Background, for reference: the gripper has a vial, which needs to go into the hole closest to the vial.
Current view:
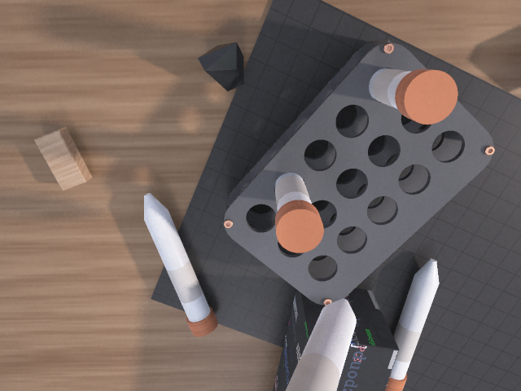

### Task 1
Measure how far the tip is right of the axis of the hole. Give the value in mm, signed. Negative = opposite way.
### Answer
4.9

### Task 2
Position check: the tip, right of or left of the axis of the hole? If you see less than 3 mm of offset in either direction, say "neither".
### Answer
right

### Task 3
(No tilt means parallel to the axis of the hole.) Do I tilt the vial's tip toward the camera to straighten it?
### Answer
Yes.

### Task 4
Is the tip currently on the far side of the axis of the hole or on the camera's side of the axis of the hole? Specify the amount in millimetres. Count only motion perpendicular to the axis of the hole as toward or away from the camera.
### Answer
1.2 mm to the camera's side

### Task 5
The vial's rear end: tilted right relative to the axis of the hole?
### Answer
no
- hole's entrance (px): (322, 268)
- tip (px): (344, 302)
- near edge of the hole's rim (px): (318, 255)
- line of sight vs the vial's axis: 32°
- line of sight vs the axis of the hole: 30°
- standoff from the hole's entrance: 36.7 mm
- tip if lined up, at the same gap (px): (334, 307)
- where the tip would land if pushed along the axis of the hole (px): (331, 263)
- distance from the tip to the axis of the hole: 5.1 mm
